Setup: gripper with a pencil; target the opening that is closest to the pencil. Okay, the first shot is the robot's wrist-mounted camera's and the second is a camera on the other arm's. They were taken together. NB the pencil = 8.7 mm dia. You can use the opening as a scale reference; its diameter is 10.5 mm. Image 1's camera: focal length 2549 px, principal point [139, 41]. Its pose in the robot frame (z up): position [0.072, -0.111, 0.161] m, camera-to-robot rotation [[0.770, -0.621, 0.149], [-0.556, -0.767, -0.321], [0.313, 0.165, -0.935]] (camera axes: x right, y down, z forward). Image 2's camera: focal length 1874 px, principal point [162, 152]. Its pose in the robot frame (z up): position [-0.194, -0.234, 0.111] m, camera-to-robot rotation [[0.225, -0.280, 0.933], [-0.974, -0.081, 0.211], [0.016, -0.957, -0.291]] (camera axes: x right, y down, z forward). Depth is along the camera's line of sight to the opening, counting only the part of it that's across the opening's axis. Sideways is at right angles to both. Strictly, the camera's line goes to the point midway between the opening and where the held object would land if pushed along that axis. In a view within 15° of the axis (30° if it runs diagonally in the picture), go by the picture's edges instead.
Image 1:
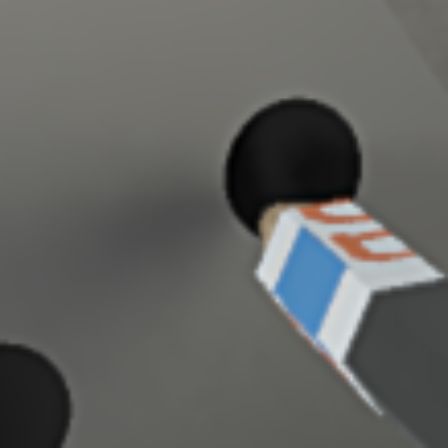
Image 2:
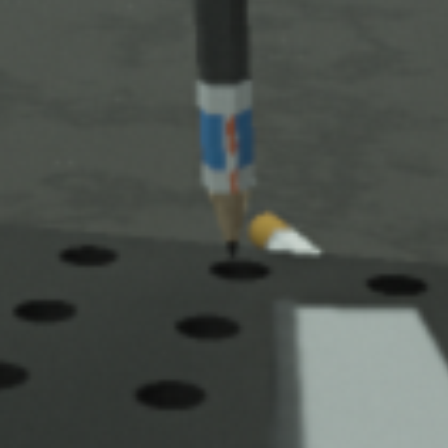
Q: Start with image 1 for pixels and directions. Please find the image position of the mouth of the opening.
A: [293, 171]
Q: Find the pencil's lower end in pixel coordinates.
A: [266, 212]
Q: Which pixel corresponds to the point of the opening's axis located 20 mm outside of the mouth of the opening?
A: [411, 239]
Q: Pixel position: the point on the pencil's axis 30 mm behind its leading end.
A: [404, 338]
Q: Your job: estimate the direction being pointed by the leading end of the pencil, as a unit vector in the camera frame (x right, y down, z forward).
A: [-0.21, -0.18, 0.96]
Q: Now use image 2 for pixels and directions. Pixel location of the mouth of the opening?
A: [239, 270]
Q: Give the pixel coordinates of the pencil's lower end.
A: [232, 256]
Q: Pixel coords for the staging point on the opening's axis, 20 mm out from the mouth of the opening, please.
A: [243, 159]
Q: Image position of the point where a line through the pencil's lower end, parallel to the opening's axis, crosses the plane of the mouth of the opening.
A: [232, 277]
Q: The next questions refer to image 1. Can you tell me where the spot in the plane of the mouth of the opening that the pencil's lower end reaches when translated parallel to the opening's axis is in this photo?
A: [247, 199]
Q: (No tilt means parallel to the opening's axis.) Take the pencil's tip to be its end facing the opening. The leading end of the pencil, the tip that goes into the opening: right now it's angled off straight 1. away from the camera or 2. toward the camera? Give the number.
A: 1
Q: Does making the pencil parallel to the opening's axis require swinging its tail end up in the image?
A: Yes
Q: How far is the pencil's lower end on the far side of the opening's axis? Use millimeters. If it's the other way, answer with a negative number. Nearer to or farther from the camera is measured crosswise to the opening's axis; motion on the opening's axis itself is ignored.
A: -2.0
